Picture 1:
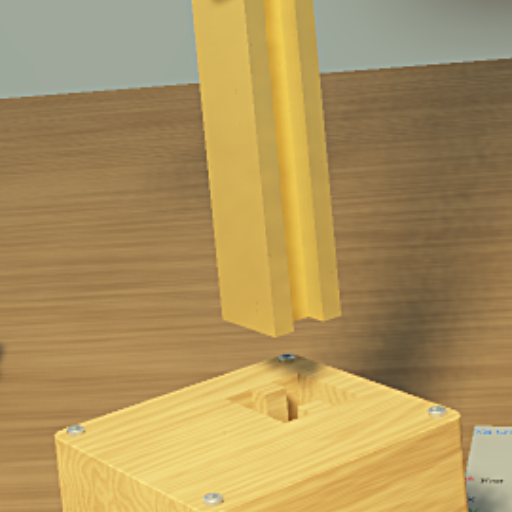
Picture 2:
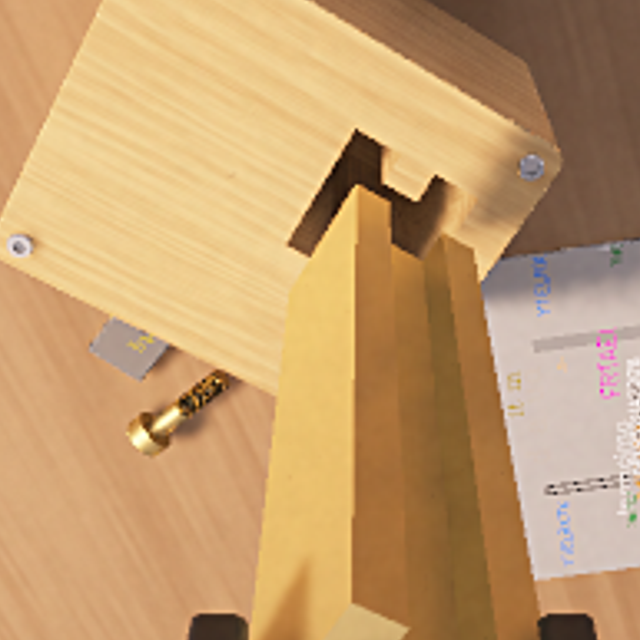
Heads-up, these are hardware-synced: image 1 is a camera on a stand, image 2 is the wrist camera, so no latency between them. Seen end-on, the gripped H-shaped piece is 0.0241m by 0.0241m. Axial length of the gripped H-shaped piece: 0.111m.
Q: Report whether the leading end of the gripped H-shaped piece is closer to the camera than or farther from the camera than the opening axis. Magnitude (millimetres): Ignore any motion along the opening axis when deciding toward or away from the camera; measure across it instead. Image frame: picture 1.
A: 0.1 mm closer
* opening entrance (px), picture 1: (291, 397)
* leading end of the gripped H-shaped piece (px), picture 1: (281, 317)
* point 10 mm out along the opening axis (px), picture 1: (288, 363)
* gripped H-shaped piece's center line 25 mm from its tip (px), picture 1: (273, 232)
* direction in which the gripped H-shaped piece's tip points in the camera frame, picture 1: [0.10, 0.99, 0.10]
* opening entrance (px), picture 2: (381, 222)
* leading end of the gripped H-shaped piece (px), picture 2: (380, 271)
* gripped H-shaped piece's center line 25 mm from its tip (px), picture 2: (382, 336)
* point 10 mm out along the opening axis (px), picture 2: (381, 243)
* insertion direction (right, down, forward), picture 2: [-0.01, -0.53, 0.85]
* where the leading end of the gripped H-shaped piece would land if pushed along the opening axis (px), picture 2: (379, 219)
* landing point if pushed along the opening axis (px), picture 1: (288, 397)
